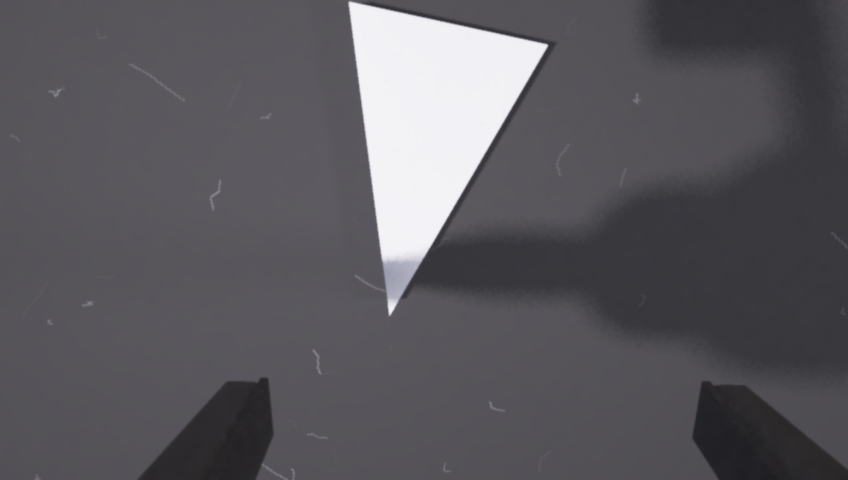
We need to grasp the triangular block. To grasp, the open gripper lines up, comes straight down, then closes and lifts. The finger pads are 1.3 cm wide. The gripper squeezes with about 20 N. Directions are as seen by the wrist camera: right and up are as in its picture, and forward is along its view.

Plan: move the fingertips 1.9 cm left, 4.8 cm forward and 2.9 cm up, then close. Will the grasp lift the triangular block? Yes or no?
No

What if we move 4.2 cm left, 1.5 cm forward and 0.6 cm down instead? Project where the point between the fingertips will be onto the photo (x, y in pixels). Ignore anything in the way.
(286, 416)

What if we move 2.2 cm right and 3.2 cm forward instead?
(557, 371)

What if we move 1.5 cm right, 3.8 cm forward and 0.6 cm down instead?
(525, 389)

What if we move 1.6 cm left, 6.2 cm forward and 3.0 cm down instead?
(410, 449)

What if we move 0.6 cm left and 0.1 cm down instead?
(452, 414)

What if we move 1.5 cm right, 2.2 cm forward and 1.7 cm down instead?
(537, 454)

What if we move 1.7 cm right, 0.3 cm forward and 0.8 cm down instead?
(564, 442)
